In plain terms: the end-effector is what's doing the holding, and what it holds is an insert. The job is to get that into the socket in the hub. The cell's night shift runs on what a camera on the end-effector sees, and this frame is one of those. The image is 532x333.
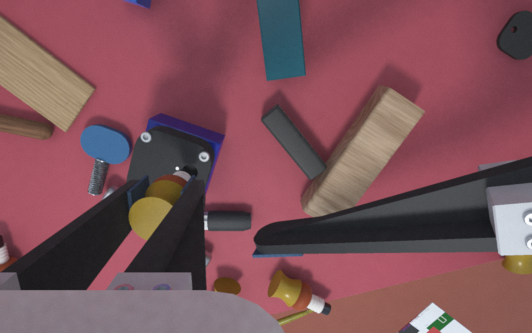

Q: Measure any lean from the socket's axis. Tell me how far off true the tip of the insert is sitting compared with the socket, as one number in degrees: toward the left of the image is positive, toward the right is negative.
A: -2.2°
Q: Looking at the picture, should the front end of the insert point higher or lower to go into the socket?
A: lower
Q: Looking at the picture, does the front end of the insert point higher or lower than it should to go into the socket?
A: higher
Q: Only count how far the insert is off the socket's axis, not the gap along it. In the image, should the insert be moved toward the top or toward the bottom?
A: Bottom
